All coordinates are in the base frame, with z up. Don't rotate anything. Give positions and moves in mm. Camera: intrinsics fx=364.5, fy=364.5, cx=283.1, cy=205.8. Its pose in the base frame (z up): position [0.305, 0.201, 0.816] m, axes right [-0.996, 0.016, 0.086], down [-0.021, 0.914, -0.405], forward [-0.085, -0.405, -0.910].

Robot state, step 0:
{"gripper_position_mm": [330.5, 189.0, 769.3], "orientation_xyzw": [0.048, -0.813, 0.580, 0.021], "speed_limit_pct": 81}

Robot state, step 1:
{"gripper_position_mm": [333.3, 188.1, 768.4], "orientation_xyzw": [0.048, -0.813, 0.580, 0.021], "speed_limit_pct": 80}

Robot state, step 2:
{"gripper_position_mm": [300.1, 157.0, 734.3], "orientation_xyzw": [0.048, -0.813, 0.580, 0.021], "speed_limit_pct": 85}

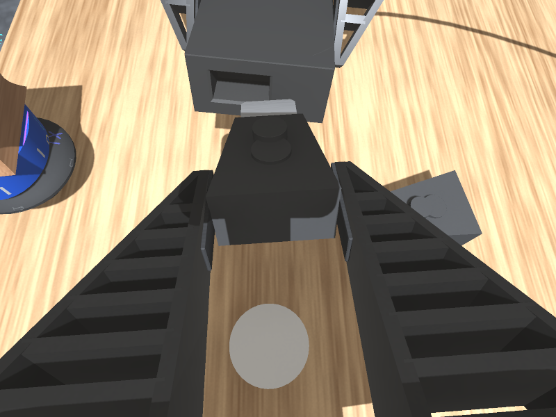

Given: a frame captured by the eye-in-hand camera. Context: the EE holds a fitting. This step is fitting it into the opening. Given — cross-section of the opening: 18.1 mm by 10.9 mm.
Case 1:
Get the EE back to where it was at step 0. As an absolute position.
[330.5, 189.0, 769.3]
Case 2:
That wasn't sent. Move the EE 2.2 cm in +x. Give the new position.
[322.1, 157.0, 734.3]
